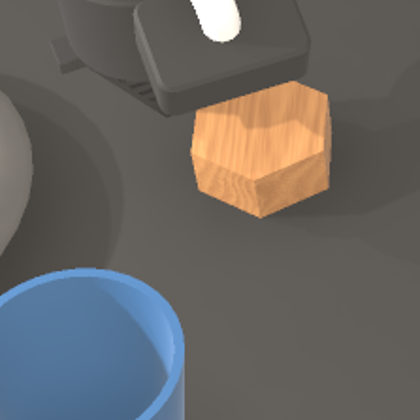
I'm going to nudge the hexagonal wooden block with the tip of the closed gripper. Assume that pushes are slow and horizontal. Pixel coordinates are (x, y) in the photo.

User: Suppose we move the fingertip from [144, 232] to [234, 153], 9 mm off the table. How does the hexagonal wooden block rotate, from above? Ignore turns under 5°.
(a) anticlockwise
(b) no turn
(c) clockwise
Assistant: c
